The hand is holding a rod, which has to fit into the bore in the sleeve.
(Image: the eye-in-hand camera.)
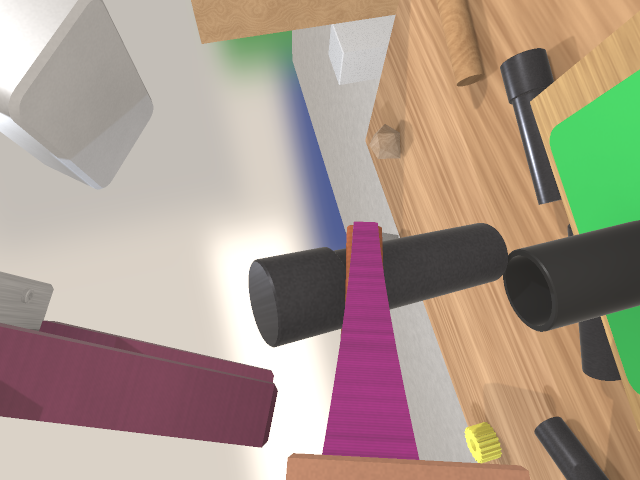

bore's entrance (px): (527, 290)
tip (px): (483, 252)
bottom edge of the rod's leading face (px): (492, 281)
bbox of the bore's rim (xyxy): [505, 255, 551, 325]
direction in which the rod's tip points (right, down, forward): [0.89, -0.16, 0.43]
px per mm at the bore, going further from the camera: 1.9
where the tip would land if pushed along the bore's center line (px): (494, 249)
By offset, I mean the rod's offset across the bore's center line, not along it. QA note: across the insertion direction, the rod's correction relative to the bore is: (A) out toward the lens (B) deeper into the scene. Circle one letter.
A
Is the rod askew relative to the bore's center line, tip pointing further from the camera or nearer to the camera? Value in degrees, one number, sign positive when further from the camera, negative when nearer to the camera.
17
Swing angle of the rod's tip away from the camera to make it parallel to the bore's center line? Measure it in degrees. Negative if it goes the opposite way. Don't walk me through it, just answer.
-17
